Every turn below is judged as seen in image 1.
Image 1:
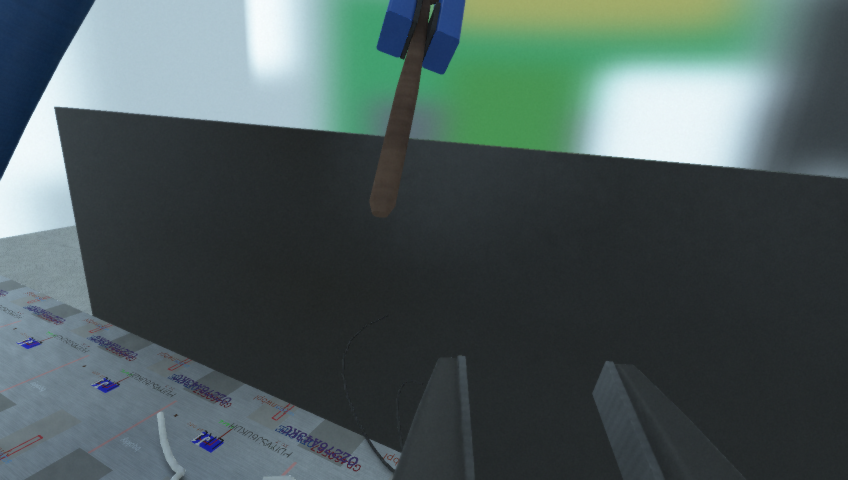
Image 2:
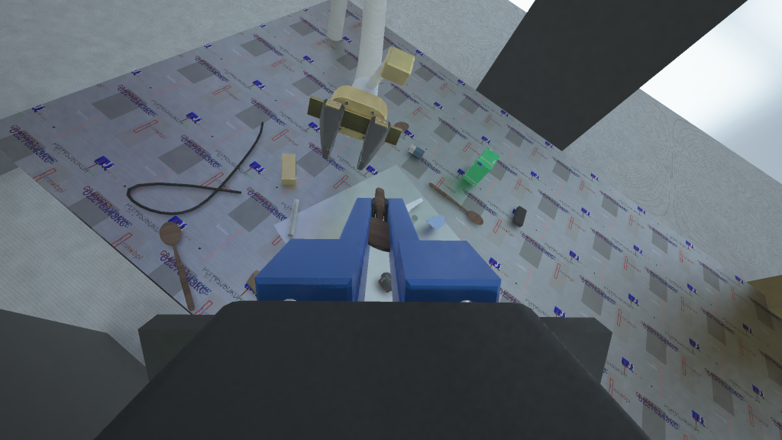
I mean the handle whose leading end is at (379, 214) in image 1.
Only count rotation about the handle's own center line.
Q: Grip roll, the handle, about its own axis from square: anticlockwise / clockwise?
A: anticlockwise
